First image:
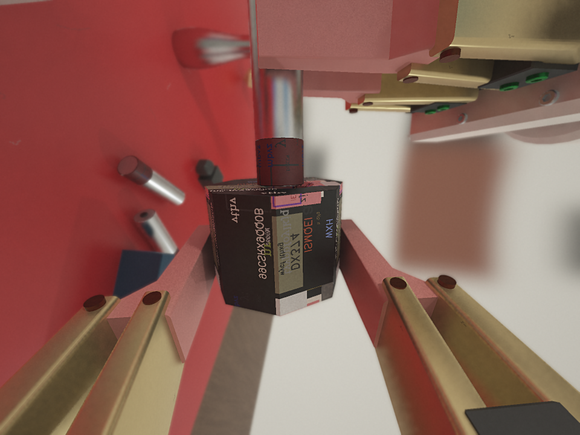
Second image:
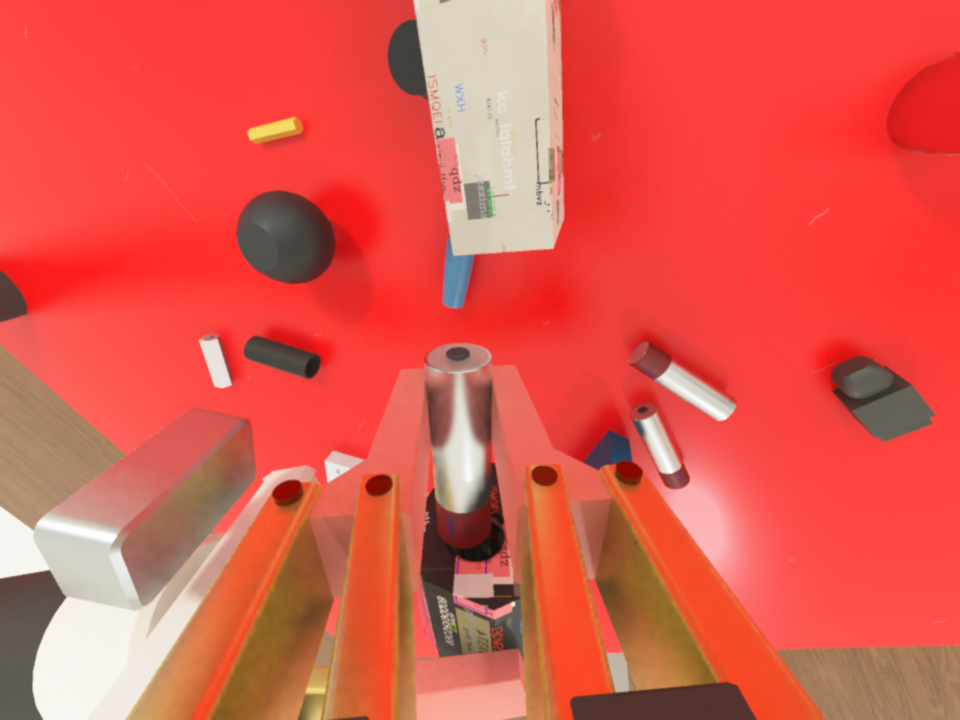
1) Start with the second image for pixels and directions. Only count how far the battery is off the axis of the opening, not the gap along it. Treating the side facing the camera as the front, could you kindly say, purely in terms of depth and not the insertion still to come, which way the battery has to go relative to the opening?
Toward the front
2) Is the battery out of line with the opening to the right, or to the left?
left
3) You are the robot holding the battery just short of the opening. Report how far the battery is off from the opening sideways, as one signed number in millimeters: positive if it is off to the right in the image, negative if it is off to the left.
-4 mm
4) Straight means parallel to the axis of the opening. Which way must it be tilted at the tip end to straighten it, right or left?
right
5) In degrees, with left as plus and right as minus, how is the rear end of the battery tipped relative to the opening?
-3.4°
